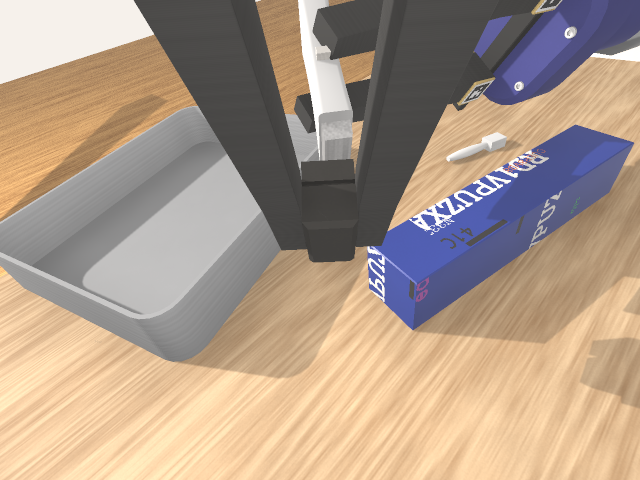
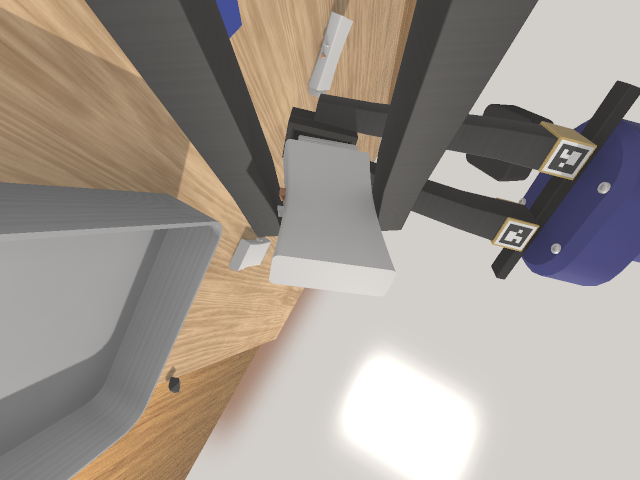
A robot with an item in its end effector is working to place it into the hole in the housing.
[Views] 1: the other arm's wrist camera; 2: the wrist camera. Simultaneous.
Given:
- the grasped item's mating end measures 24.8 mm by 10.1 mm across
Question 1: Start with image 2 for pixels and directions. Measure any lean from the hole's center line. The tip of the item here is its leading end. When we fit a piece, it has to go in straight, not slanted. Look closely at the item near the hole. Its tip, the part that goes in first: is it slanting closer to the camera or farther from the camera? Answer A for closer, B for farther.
A

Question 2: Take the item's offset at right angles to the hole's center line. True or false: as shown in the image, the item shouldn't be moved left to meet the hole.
False

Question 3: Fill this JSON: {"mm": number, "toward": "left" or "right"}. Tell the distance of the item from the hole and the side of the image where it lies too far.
{"mm": 3, "toward": "right"}

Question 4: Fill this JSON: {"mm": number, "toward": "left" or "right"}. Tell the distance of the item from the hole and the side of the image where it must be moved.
{"mm": 3, "toward": "left"}

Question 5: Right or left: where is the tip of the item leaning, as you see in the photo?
left

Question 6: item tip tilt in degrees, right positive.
-3

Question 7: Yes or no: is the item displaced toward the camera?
Yes

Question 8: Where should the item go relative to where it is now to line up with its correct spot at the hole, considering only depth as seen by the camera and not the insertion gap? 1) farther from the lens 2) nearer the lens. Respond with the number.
1

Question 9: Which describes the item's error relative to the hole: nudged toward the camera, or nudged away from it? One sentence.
It's nudged toward the camera.

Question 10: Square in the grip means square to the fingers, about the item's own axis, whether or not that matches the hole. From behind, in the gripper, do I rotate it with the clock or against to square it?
against
